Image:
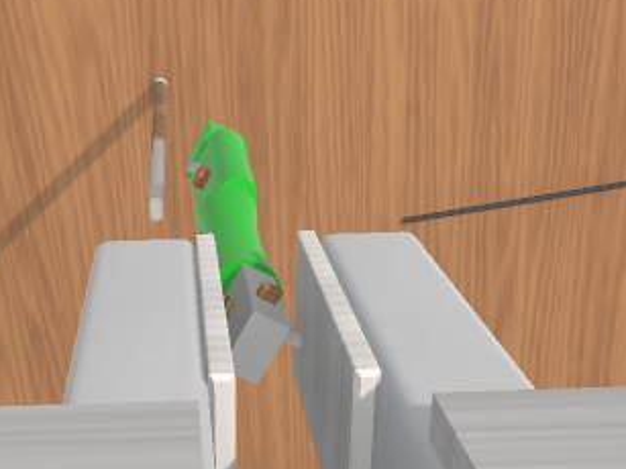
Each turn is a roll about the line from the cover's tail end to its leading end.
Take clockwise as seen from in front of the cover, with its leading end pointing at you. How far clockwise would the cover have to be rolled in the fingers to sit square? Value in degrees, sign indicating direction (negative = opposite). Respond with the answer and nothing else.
28
